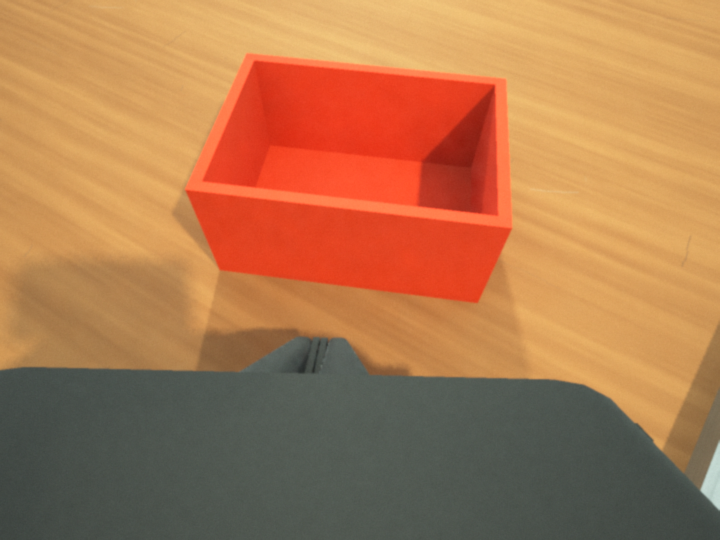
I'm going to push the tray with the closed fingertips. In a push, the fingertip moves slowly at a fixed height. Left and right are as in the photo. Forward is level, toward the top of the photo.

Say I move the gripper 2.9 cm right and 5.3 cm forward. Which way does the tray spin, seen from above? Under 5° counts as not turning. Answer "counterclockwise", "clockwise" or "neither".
counterclockwise
